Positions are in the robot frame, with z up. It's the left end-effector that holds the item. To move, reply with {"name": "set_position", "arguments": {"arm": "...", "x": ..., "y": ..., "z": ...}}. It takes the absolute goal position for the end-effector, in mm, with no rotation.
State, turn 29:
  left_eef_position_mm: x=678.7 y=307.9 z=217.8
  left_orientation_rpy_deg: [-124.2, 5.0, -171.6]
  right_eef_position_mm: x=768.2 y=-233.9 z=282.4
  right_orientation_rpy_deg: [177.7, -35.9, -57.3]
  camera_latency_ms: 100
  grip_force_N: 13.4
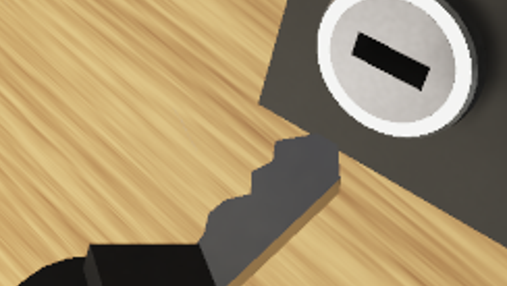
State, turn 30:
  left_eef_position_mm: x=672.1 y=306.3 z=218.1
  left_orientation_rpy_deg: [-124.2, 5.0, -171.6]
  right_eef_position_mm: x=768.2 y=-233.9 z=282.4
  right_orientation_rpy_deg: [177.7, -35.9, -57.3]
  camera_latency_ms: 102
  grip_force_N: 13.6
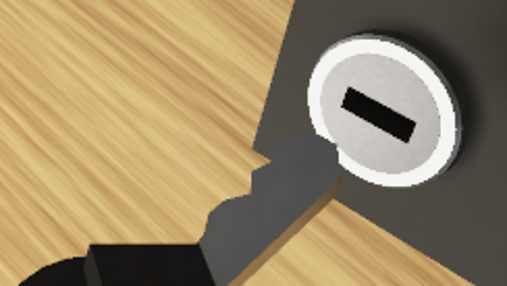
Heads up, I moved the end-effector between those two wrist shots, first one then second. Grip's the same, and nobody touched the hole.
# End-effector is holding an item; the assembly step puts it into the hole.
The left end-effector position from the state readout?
x=672.1 y=306.3 z=218.1

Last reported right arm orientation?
[177.7, -35.9, -57.3]
